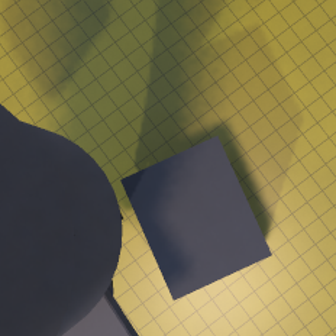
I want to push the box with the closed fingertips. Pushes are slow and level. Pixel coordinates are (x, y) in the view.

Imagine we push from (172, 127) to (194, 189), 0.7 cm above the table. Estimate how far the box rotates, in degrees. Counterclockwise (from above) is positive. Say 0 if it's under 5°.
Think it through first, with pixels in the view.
In the view, it goes mostly down.
The center of mass is at (200, 214).
The push's line passes through the center of mass.
Pushing down, through the center of mass, slides it with almost no turn.
Answer: 0
